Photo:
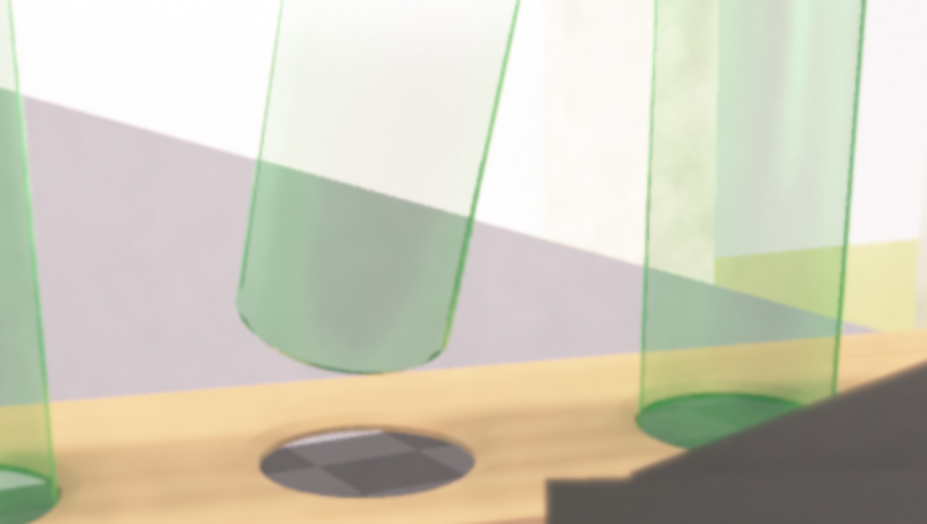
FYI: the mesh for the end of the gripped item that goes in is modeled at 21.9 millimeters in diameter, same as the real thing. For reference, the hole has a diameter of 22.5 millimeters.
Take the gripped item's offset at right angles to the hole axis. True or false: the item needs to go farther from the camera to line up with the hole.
False

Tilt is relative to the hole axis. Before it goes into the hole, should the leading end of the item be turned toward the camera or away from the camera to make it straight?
toward

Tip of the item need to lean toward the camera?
Yes

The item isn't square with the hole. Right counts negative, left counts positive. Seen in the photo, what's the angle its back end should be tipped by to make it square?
10°

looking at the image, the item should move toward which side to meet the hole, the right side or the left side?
the right side
